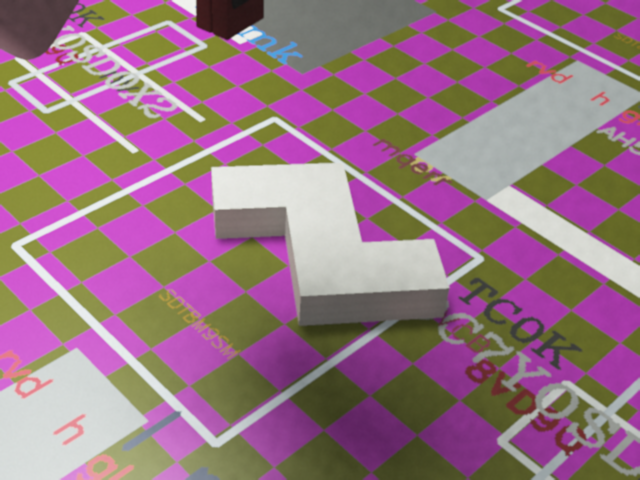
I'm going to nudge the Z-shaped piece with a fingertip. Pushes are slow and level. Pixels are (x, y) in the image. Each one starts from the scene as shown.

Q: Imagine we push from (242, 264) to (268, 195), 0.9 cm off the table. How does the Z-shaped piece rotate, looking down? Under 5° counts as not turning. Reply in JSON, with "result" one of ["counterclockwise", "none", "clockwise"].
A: {"result": "clockwise"}

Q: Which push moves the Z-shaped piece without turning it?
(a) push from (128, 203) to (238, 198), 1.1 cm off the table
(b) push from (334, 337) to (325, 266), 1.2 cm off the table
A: (b)

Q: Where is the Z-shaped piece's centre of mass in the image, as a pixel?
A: (322, 239)

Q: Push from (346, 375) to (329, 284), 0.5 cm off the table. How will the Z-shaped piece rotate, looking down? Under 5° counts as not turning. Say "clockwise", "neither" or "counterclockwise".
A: neither

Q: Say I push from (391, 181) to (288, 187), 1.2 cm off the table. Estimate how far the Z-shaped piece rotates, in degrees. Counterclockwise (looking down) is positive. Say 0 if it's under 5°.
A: 33

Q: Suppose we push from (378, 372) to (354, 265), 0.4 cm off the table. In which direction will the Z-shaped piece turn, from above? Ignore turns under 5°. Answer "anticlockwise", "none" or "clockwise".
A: anticlockwise

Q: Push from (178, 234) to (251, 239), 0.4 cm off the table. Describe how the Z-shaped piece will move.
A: It slides along with almost no turn.

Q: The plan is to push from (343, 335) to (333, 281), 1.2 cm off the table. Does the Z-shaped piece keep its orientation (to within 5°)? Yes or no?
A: Yes

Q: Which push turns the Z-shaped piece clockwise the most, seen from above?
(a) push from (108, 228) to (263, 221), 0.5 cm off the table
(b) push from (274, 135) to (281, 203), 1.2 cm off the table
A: (a)

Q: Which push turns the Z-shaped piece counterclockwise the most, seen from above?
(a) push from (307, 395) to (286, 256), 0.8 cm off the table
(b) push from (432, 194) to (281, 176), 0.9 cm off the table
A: (b)
